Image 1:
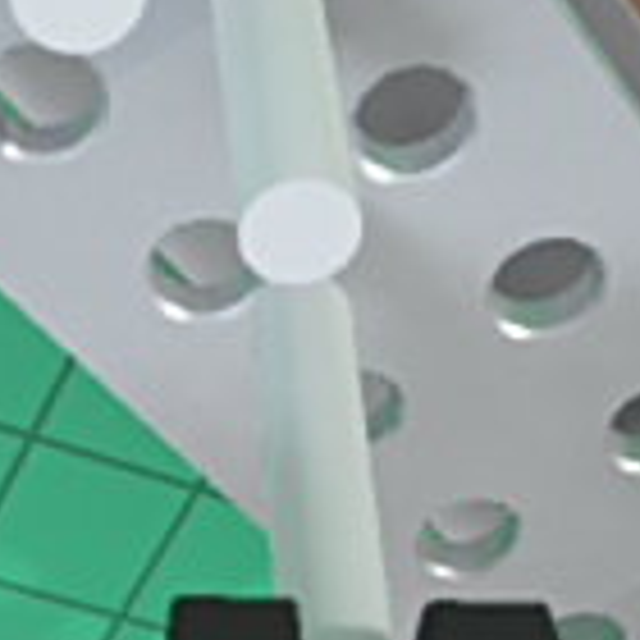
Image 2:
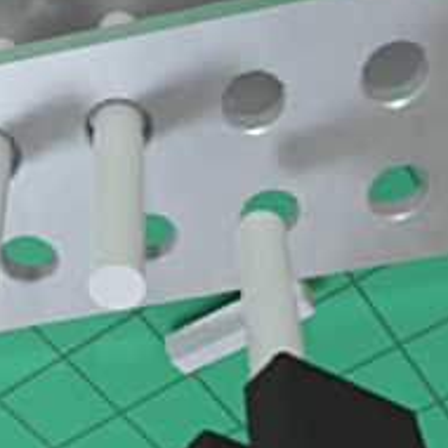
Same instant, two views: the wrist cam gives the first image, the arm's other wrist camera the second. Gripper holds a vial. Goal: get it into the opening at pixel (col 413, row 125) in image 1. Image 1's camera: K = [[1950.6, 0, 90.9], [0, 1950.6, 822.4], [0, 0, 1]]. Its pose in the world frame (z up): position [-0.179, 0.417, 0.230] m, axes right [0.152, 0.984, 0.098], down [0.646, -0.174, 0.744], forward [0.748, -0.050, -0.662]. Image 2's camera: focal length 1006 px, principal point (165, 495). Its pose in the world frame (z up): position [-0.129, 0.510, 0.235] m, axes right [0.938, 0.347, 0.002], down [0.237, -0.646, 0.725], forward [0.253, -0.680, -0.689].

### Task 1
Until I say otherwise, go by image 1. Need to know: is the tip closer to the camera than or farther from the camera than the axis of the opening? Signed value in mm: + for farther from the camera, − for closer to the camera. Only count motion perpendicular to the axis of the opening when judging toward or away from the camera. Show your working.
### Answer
Image 1: tip at (299, 307), opening at (413, 125)
Image 2: tip at (260, 229), opening at (254, 102)
Let g be the gap along the axis, d the offset away from image 1's camera, and s the offset to the right in image 1
s ≈ -11.9 mm
In image 1 it looks 11.3 mm out along the axis: 0.56 g + 0.83 d + 0.05 s = 11.3
In image 2 it looks -1.9 mm across the axis (right is positive): 0.9 d + 0.43 s = -1.9
Solving: g = 15.9 mm, d = 3.6 mm
So: 3.6
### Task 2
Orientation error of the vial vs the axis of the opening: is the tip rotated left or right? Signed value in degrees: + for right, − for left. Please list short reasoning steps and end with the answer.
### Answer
Tip at (299, 307)
30 mm back along its center line: (327, 569)
If it were straight, that would be at (336, 564)
The difference has a component of 9.4 px left
At about 13.79 px/mm, that's 9.4 / 13.79 = 0.7 mm
Its back end leans asin(0.7 / 30) = 1° that way, so its tip points right
So: 1
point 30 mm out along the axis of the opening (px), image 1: (463, 351)
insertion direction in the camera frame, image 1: [-0.02, -0.79, 0.61]
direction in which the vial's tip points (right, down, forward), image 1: [0.00, -0.80, 0.60]
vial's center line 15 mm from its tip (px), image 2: (268, 293)
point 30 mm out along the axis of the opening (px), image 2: (270, 218)
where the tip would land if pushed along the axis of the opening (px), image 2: (252, 170)
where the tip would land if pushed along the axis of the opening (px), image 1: (283, 193)
